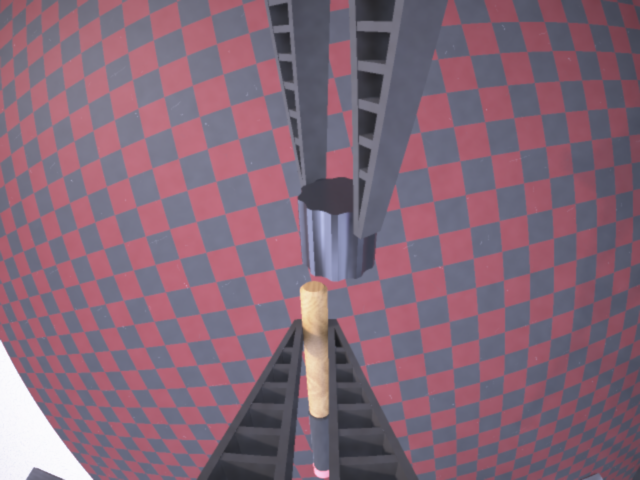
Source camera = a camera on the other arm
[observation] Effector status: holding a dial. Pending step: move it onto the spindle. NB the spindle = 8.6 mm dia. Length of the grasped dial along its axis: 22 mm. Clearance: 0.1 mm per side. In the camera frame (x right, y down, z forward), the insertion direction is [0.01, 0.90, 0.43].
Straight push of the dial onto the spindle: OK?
No. Tilt the dial's rear end 11° away from the viewer, pivoting on its leading end. Move the dial 8 mm to the left and 5 mm toward the viewer. Then push it straight on.

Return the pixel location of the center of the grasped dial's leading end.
(338, 257)

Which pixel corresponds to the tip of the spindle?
(313, 286)

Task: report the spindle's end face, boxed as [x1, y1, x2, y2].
[303, 281, 323, 292]

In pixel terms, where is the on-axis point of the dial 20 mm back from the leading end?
(338, 200)

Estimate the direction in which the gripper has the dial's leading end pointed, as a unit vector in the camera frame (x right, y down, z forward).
[0.01, 0.81, 0.59]

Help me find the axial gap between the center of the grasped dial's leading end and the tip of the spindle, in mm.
8 mm

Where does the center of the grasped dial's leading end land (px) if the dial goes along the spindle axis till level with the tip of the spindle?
(338, 277)
